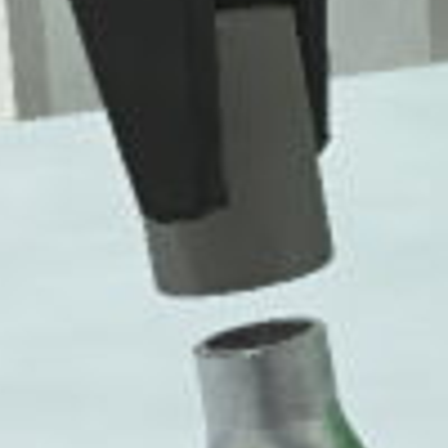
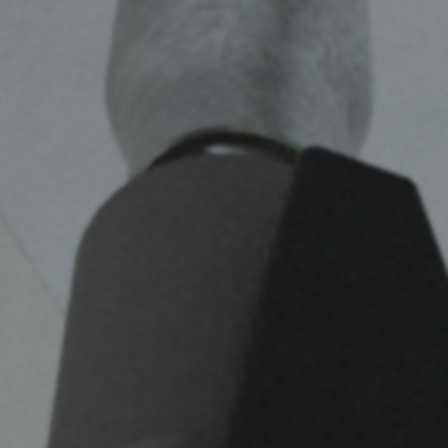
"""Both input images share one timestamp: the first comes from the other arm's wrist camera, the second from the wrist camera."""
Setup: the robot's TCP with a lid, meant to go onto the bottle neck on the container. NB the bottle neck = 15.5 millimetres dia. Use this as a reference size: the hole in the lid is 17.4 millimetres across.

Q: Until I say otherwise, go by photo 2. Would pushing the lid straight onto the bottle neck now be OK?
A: Yes. It's lined up and straight, so push it straight on.
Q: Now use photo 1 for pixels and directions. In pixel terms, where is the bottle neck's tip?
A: [259, 335]
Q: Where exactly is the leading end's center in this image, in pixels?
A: [245, 273]
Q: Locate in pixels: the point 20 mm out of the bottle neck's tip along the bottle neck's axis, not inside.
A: [227, 165]
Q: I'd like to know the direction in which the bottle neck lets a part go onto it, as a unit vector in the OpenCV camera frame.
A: [0.16, 0.98, 0.13]
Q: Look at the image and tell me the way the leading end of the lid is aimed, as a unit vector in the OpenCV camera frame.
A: [0.15, 0.98, 0.14]
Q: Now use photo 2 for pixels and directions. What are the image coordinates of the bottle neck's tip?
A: [233, 224]
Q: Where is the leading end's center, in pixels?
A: [227, 285]
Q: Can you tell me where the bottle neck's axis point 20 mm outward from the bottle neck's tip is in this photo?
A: [225, 398]
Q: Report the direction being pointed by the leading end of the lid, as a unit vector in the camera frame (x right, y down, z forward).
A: [0.11, -0.41, 0.91]
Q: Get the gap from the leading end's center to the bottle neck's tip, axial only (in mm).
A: 7.4
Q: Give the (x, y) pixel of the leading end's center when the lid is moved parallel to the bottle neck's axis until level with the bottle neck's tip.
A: [230, 226]
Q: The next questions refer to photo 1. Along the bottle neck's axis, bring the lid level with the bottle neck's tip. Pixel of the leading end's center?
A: [257, 335]
